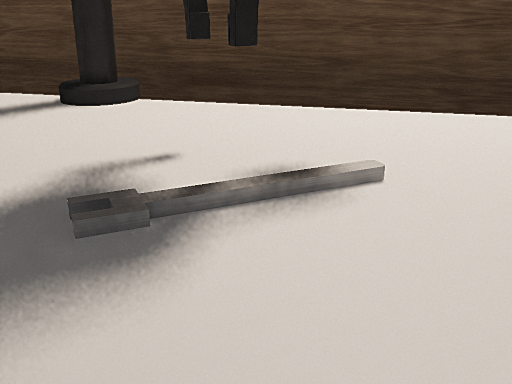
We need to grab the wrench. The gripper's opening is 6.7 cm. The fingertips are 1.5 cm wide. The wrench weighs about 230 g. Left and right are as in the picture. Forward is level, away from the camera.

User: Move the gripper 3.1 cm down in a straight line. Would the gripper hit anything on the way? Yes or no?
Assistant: No
